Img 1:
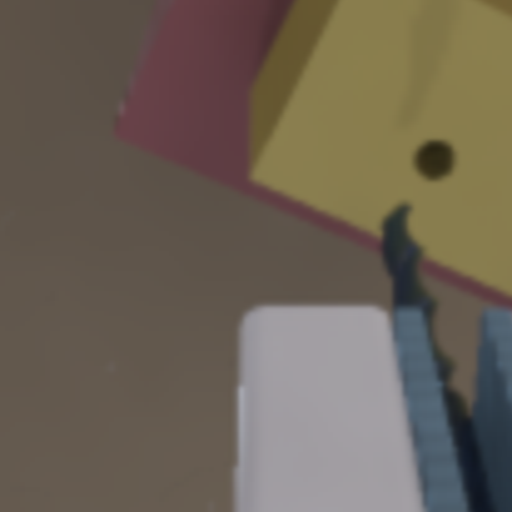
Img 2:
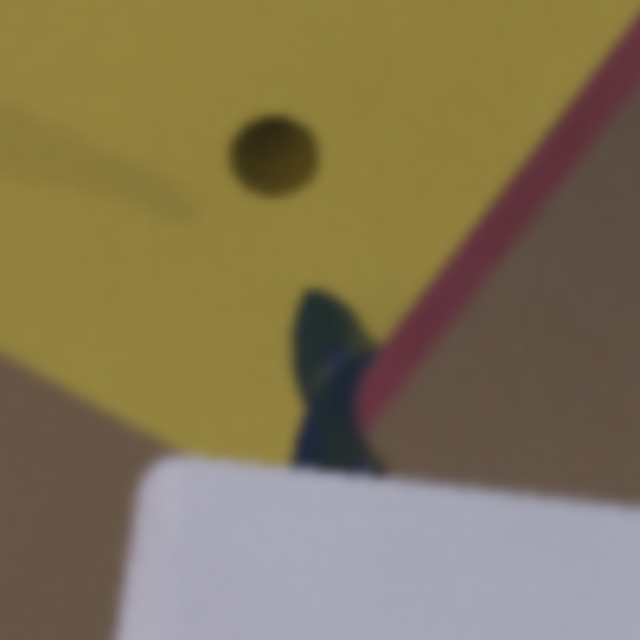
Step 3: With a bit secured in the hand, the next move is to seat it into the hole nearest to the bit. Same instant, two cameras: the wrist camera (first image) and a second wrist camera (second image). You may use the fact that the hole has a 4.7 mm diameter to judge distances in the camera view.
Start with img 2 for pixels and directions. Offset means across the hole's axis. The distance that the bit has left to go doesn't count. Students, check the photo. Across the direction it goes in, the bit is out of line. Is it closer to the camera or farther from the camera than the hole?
Farther

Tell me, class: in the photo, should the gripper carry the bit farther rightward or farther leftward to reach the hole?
It should carry it farther leftward.

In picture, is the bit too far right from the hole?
Yes

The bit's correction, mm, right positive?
-2.9 mm
